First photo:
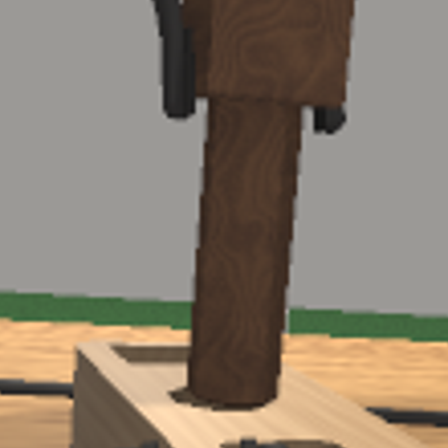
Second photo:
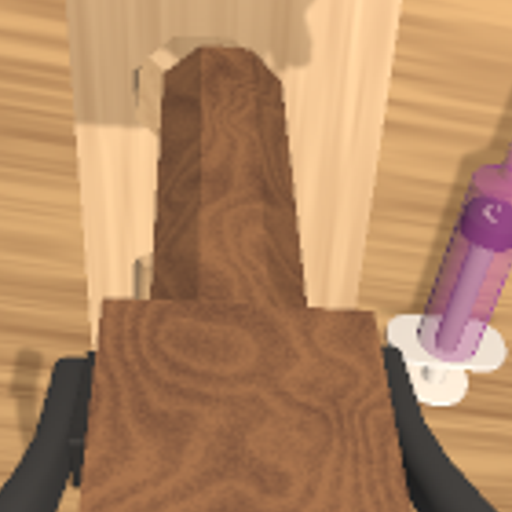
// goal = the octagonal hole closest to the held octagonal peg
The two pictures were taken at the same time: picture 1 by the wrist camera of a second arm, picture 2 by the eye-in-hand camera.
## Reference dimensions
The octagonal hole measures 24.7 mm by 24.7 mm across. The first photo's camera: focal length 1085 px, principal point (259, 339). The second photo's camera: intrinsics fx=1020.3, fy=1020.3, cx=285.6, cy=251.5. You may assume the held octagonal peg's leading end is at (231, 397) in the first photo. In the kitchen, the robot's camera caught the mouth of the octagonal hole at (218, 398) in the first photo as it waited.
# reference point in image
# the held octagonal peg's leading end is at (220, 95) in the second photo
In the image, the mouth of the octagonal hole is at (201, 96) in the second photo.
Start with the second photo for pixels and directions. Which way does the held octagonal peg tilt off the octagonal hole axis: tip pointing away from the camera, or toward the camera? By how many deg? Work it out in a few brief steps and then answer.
If it were straight, the held octagonal peg would be seen about 32° from end-on
It's seen about 32° from end-on
Its rear end leans 32 - 32 = 0°
So: 0 degrees

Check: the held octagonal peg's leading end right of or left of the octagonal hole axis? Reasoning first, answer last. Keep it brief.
Tip at (220, 95), octagonal hole at (201, 96)
Gap along the axis ≈ 0.2 mm
Pushed straight in, it lands at (220, 95)
Its miss has a component of 19.2 px right
Scale that way ≈ 5.41 px/mm
Offset = 19.2 / 5.41 = 3.5 mm
So: Right
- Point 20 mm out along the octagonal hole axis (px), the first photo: (225, 319)
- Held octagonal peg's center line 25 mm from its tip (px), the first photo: (239, 299)
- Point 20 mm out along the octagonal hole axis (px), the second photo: (201, 159)
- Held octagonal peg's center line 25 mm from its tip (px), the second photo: (222, 175)
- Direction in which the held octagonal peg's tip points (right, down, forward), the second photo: [-0.06, -0.65, 0.76]
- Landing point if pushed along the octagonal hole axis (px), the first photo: (231, 397)

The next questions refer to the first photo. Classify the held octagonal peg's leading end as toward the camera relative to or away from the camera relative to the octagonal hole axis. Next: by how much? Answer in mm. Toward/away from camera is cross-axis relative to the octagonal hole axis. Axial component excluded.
Away, 1.6 mm

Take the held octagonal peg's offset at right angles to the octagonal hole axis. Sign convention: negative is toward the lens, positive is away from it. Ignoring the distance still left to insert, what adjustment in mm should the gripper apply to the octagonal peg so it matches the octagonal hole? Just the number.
-1.6
